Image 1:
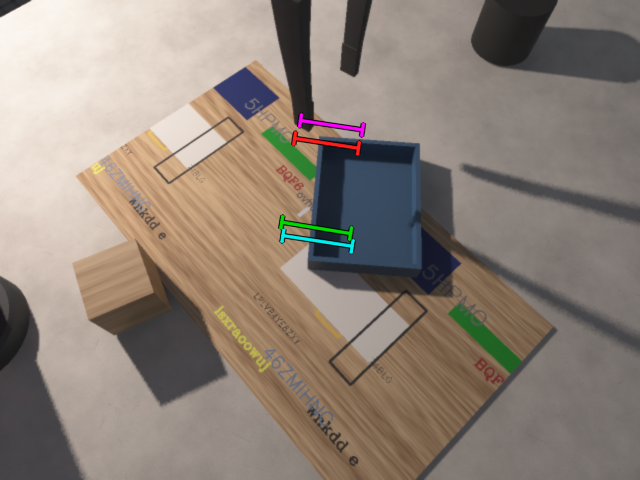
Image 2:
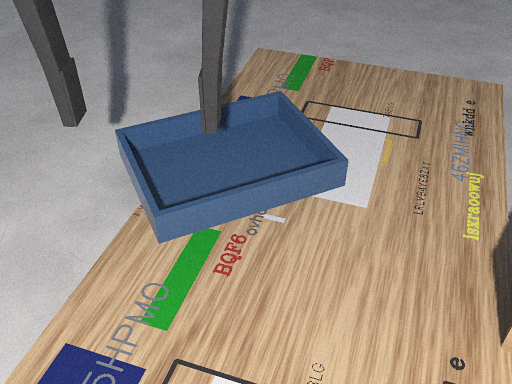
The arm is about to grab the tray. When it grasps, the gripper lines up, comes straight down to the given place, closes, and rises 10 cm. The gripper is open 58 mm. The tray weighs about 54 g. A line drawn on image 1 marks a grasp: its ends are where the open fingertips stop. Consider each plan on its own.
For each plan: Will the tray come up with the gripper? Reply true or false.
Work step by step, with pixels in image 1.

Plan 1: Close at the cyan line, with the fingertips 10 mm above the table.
Open fingertips: (282, 235) and (352, 246)
Way in: clear.
The fingers overlap it by 9 mm from their tips.
Width at the pads: 4 mm
Once gripped, the pads press on it head-on.
Weight: about 54 g
Center of mass: (365, 206), 57 mm horizontally from the middle of where it's gripped
The pads can hold that.
Answer: true

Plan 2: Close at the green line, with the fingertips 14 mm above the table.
Open fingertips: (281, 222) and (350, 233)
Way in: clear.
The fingers overlap it by 6 mm from their tips.
Width at the pads: 4 mm
Once gripped, the pads press on it head-on.
Weight: about 54 g
Center of mass: (365, 206), 51 mm horizontally from the middle of where it's gripped
The pads can hold that.
Answer: true
